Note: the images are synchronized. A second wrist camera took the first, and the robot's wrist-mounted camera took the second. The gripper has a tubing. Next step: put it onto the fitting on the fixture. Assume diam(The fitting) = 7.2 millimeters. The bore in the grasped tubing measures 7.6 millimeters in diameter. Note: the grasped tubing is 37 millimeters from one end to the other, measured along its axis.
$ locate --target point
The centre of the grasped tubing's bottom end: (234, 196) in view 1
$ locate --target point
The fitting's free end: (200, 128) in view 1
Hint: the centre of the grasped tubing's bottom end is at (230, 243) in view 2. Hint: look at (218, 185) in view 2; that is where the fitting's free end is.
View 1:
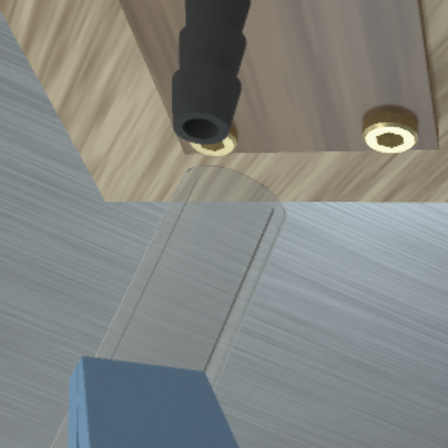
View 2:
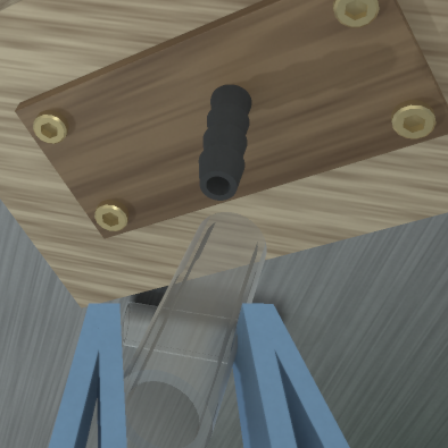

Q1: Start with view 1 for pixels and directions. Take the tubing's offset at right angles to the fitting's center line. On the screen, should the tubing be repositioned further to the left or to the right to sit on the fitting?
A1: It should be repositioned further to the left.

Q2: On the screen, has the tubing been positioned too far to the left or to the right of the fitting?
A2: It has been positioned too far to the right.

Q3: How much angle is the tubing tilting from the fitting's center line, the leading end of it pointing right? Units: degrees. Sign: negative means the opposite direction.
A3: 16
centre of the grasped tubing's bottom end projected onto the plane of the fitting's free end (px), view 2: (235, 205)
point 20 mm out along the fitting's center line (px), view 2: (203, 283)
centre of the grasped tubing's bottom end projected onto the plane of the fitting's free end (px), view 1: (241, 123)
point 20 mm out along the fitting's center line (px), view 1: (176, 310)

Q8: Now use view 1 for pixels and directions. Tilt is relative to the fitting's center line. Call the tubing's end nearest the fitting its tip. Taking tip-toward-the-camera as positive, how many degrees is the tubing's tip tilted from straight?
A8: 3 degrees

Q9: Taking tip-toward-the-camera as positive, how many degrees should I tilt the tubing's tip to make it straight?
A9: -3 degrees

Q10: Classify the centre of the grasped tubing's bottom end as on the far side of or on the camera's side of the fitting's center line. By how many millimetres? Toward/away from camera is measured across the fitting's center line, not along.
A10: 2 mm to the camera's side

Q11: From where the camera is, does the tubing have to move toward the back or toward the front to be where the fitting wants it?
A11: back
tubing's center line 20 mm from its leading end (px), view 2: (199, 321)
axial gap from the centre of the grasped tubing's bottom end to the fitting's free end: 8 mm
